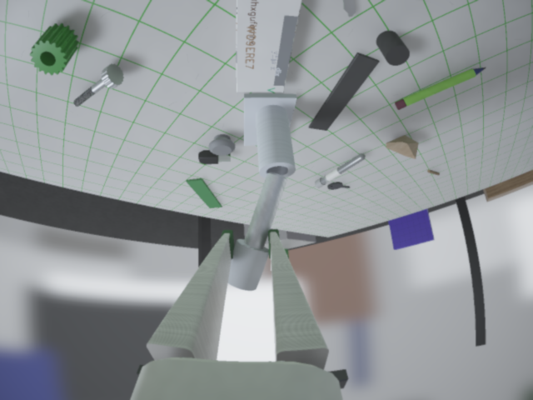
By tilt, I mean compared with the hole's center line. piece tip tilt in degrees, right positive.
24

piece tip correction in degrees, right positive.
-24

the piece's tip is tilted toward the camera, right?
yes
